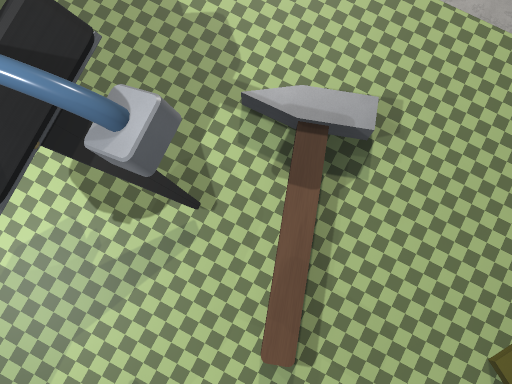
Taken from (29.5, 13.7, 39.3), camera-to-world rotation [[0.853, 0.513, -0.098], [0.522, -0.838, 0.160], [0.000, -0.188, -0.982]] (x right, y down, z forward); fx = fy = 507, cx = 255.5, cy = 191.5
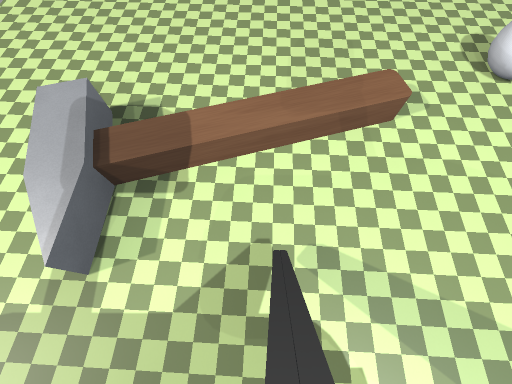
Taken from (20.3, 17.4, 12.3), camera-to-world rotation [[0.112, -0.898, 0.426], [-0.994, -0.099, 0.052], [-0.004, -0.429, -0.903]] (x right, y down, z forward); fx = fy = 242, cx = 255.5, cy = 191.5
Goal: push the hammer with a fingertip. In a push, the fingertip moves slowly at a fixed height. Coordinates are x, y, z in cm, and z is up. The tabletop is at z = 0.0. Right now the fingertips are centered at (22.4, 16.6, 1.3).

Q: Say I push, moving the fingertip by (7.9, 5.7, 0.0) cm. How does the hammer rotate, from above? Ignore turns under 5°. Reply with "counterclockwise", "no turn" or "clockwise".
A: counterclockwise

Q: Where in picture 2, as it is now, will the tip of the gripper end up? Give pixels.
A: (194, 112)

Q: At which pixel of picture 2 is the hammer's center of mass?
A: (95, 151)
